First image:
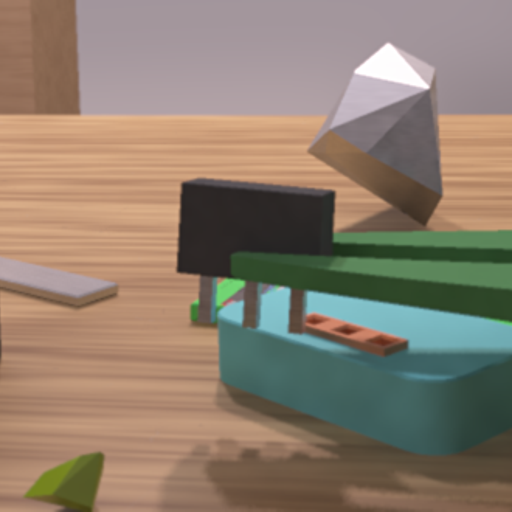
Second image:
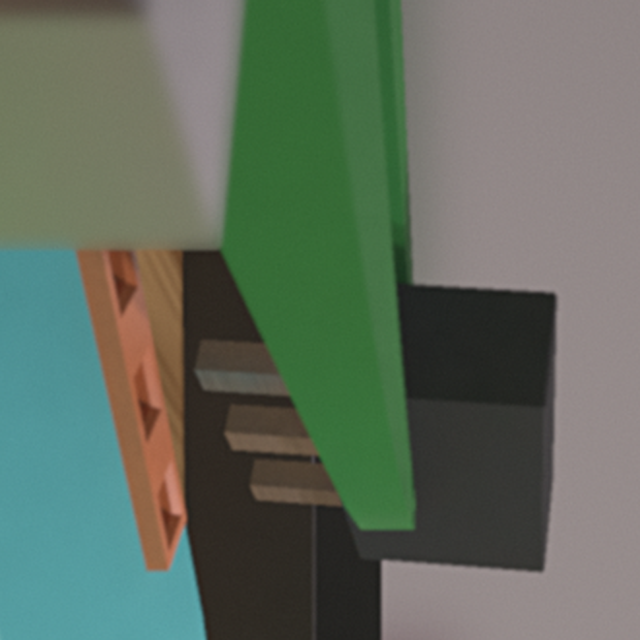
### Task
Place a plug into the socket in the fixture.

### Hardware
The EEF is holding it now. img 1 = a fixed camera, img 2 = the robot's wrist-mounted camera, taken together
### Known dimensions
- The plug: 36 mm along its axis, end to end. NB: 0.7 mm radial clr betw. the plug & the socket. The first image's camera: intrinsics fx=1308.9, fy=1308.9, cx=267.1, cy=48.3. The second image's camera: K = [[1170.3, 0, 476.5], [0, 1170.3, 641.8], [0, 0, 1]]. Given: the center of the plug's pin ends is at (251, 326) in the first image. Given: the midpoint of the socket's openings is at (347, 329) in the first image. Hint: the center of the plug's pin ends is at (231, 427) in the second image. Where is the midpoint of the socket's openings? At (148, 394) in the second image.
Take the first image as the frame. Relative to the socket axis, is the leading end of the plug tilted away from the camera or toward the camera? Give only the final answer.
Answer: toward
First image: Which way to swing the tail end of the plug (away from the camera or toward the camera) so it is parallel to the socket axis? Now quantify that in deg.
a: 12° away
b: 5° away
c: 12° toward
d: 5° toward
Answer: d
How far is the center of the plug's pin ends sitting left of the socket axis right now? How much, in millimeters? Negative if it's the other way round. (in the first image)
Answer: 25
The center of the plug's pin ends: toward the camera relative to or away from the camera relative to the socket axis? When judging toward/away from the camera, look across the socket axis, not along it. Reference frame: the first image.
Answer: toward
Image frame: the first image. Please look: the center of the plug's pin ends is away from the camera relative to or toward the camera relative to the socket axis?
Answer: toward
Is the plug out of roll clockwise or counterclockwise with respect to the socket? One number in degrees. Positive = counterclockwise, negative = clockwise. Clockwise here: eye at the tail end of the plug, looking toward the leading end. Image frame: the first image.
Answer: 29
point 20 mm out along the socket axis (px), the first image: (346, 253)
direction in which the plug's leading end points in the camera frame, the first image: [-0.05, 1.00, 0.02]
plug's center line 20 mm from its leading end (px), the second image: (408, 439)
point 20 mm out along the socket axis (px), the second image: (368, 394)
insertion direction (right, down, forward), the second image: [-1.00, 0.00, 0.00]
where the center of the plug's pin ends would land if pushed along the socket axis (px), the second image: (210, 427)
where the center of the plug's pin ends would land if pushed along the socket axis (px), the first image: (251, 336)
